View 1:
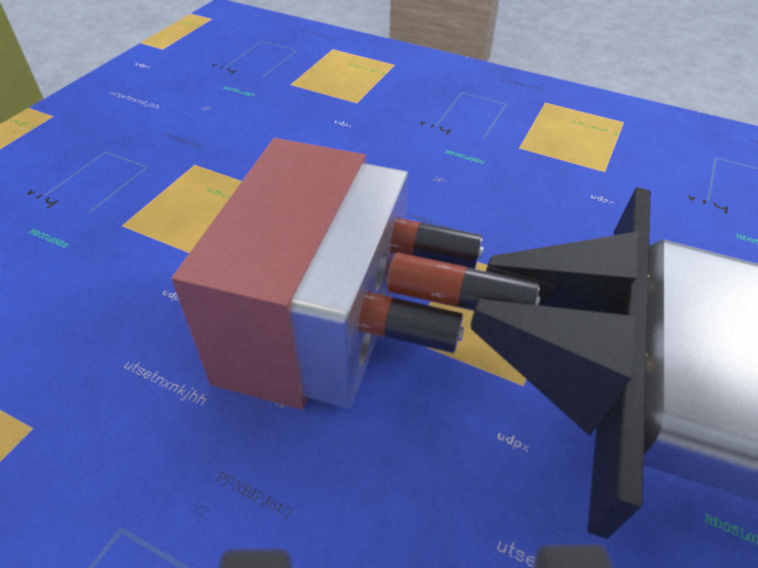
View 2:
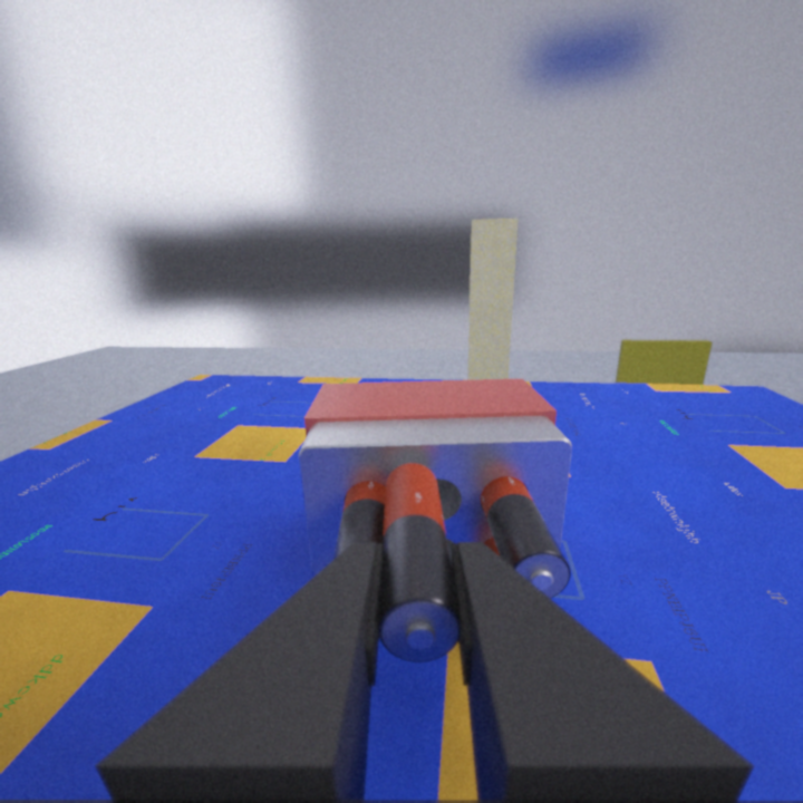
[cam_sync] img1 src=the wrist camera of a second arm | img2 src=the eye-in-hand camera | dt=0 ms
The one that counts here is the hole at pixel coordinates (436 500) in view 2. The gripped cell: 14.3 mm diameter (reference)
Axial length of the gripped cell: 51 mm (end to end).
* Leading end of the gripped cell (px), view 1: [392, 272]
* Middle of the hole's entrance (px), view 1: [381, 271]
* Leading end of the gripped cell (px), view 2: [411, 485]
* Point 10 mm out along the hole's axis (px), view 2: [440, 520]
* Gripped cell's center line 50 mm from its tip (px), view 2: [420, 632]
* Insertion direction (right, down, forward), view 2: [-0.03, -0.33, 0.94]
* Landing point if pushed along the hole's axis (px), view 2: [410, 474]
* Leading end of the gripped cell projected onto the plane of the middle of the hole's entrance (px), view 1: [375, 268]

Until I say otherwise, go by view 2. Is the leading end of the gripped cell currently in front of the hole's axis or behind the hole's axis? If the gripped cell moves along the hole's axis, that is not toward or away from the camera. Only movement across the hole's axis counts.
In front

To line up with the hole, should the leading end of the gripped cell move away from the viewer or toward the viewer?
Away

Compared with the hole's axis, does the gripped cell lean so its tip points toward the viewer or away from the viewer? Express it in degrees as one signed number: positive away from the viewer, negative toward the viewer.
0.7

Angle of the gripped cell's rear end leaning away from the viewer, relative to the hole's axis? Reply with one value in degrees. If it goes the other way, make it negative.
-0.7

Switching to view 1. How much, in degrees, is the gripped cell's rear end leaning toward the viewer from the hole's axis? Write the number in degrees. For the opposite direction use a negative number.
0.8
